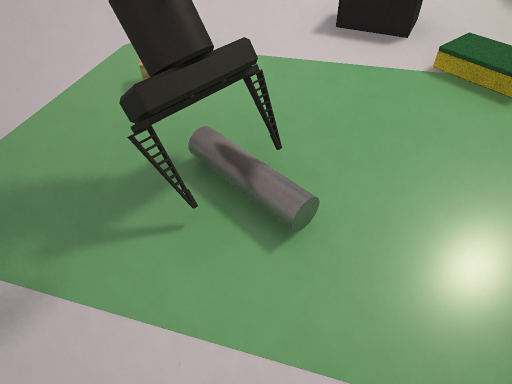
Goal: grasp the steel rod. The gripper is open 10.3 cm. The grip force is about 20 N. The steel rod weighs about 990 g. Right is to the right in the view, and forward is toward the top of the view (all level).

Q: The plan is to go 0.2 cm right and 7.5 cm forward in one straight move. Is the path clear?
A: No
